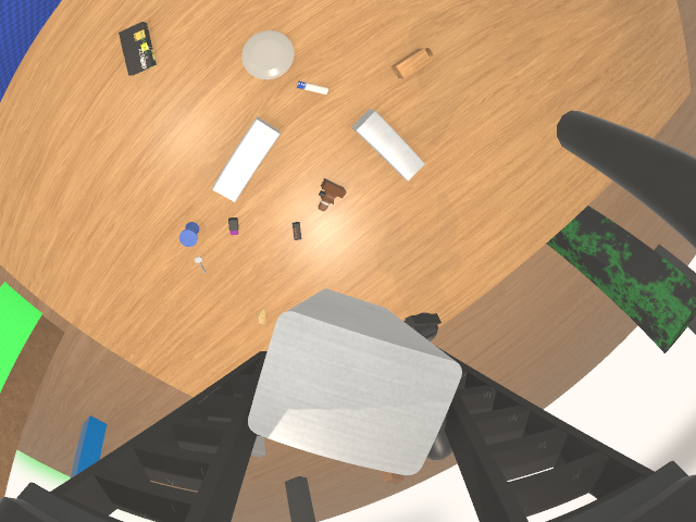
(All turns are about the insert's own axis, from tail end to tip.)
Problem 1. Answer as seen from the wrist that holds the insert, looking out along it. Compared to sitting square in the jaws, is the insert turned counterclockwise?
No
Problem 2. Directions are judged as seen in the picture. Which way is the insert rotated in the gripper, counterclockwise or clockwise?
Clockwise
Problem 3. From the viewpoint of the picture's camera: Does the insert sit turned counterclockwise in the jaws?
No
